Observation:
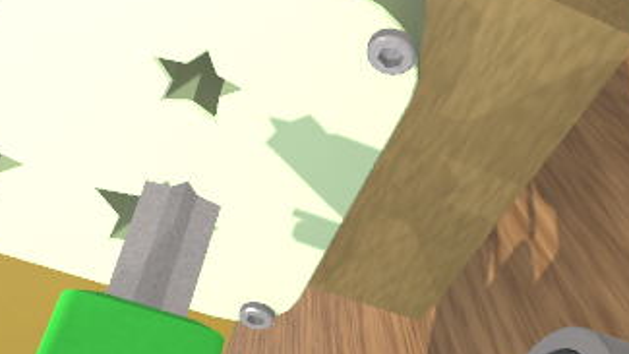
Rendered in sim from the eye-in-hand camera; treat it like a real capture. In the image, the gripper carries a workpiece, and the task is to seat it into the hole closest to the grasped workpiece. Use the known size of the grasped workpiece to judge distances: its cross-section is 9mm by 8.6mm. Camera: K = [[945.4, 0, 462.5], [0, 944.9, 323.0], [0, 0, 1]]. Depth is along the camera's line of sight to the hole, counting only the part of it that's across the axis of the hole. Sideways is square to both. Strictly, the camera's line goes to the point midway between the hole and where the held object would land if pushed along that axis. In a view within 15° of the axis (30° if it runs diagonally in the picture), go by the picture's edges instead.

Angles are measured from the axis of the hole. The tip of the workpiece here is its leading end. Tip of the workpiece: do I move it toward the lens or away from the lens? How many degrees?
Away from the lens, 13°

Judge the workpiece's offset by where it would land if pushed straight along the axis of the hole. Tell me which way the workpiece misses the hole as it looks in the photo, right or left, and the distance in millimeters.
Right, 2.4 millimeters

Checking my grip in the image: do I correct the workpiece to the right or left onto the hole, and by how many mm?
Left, 2.4 mm
